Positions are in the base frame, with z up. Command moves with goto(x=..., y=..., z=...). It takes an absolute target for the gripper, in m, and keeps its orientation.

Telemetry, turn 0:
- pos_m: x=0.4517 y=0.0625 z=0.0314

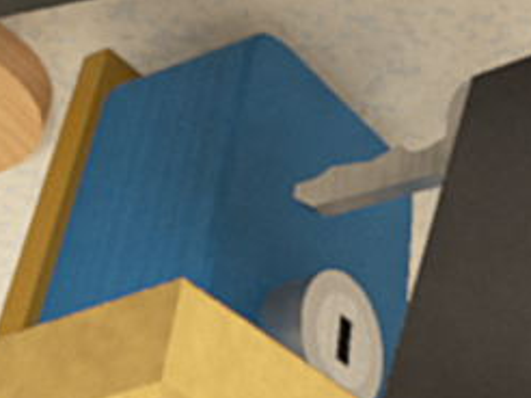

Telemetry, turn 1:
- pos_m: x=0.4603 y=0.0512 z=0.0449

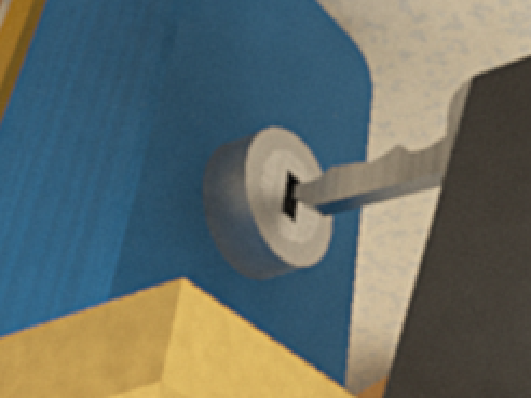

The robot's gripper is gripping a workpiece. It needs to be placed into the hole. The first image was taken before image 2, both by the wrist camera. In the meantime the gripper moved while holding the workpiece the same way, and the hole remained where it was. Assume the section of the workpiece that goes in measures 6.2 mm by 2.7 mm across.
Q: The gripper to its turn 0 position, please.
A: goto(x=0.4517, y=0.0625, z=0.0314)

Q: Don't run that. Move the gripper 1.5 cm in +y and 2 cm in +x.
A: goto(x=0.4803, y=0.0662, z=0.0449)
